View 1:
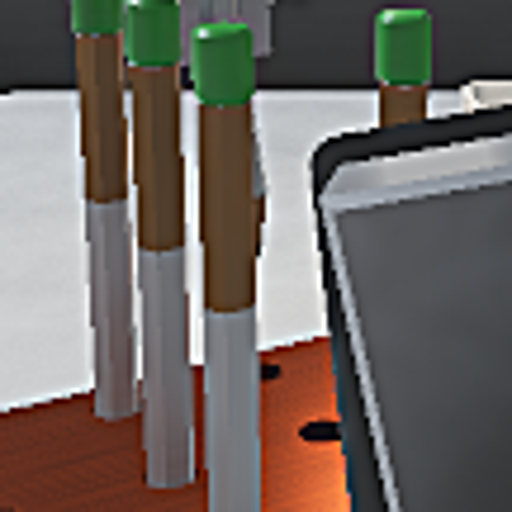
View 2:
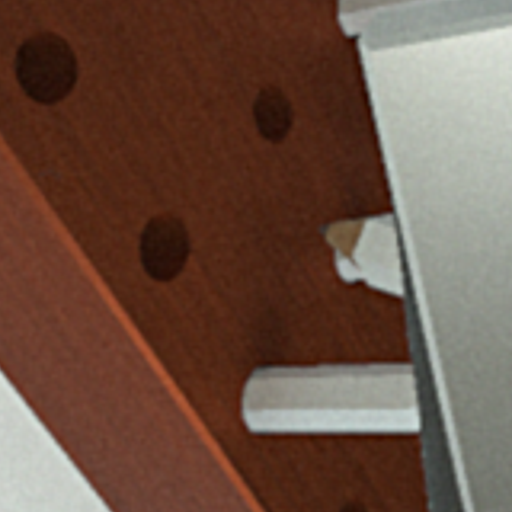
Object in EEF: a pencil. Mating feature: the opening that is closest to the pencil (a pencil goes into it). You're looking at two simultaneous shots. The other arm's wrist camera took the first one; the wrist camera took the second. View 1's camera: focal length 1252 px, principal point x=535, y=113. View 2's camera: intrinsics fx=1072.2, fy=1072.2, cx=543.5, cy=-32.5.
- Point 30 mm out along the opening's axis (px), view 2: x=319, y=231
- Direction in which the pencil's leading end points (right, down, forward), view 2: [-0.72, -0.01, 0.69]
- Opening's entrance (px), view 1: x=260, y=372
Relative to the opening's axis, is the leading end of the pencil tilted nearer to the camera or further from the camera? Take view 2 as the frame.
Further
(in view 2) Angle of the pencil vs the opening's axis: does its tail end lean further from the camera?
No
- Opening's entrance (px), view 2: x=165, y=246
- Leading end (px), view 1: x=258, y=259
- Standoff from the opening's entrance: 29.6 mm
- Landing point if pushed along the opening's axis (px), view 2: x=169, y=244
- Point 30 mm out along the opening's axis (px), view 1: x=258, y=256
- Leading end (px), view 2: x=320, y=229
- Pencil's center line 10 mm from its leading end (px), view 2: x=362, y=241
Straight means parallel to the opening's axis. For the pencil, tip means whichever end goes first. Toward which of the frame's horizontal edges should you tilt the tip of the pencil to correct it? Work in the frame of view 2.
Toward the bottom edge
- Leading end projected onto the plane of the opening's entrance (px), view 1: x=260, y=374
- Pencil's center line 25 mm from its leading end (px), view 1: x=241, y=155
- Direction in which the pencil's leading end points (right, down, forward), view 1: [0.18, 0.98, -0.06]
